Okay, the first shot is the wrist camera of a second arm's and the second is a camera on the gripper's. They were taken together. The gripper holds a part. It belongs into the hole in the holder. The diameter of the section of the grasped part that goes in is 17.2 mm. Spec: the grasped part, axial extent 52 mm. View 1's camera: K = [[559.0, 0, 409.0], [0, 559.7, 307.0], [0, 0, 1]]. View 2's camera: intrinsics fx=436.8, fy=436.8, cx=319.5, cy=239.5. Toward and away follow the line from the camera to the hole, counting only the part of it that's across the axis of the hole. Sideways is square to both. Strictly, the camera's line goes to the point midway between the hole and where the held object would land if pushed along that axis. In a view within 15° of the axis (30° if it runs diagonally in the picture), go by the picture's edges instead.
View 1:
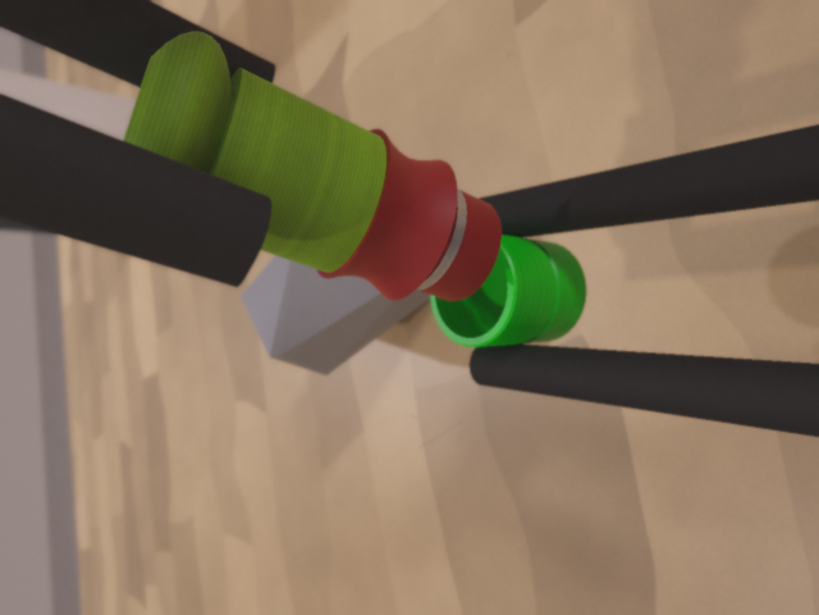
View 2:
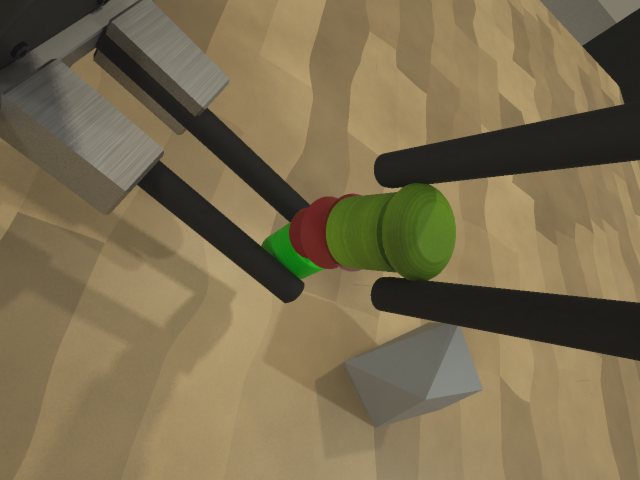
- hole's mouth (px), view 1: (468, 289)
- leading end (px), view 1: (468, 252)
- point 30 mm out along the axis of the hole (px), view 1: (332, 285)
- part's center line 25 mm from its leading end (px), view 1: (332, 196)
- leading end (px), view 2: (309, 232)
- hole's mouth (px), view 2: (316, 240)
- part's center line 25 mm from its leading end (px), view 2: (360, 232)
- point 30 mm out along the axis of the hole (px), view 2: (373, 208)
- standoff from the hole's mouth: 8 mm
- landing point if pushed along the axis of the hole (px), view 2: (296, 240)
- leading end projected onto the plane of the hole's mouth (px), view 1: (497, 255)
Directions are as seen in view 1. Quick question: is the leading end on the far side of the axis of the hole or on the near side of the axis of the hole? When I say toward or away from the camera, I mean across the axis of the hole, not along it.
near side
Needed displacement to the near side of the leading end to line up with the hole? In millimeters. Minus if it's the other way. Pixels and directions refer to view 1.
-6
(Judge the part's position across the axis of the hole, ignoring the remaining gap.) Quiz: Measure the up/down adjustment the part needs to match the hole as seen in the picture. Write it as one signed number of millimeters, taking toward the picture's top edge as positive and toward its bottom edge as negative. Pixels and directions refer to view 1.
-6 mm
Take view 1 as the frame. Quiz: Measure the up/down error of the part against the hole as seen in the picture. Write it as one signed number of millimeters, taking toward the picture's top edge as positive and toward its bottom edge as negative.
+6 mm
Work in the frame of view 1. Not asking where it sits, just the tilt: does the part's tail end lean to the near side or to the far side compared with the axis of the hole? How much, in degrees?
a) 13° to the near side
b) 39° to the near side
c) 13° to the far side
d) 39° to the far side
c
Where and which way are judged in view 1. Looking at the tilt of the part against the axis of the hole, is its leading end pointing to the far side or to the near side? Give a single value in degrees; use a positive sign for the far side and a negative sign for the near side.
-13
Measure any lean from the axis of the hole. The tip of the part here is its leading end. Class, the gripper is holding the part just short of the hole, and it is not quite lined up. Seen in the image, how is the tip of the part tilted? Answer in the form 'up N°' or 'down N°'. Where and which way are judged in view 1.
down 15°
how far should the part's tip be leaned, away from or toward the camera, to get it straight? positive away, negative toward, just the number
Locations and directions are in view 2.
-9°
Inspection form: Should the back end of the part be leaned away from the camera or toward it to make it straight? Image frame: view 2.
The back end should be leaned 9° away from the camera.
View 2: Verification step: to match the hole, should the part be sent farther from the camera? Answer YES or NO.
YES
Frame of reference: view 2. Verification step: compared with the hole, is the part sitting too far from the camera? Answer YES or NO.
NO
